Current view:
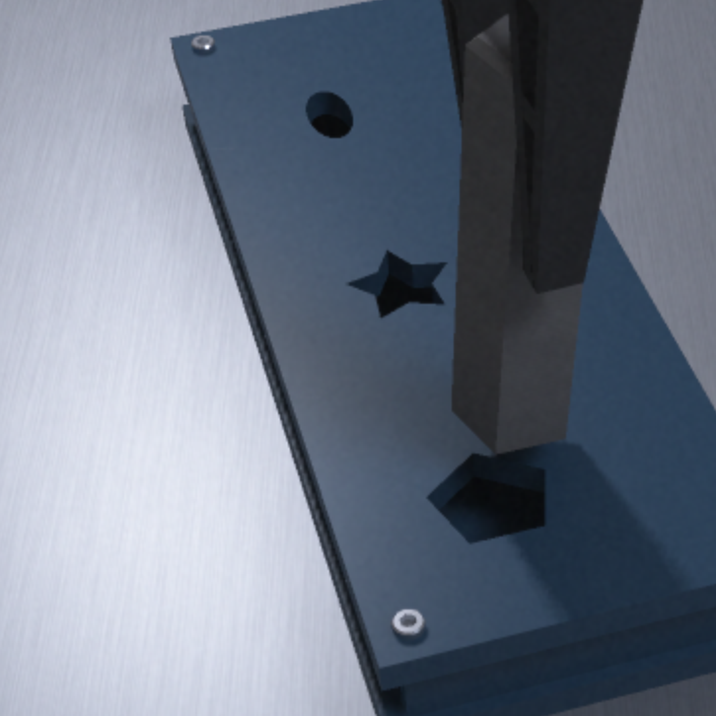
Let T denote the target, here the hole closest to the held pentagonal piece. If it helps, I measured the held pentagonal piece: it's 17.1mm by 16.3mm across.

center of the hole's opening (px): [491, 497]
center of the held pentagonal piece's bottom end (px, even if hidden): [513, 417]
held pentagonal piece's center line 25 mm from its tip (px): [523, 285]
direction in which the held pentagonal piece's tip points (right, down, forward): [-0.03, 0.66, 0.75]
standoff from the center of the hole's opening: 5 mm
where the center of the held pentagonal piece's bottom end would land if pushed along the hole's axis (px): [513, 443]
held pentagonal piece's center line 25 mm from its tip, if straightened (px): [511, 282]
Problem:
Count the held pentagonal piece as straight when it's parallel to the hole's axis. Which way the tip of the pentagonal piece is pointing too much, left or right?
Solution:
It points too much to the left.
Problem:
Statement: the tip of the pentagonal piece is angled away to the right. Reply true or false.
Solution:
false
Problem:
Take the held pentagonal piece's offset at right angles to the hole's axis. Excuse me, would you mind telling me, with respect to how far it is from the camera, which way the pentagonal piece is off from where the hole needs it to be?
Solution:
Too far from the camera
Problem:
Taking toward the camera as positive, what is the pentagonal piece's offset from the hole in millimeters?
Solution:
-11 mm
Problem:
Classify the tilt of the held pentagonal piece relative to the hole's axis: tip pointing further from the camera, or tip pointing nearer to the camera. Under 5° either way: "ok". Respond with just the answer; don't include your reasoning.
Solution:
ok
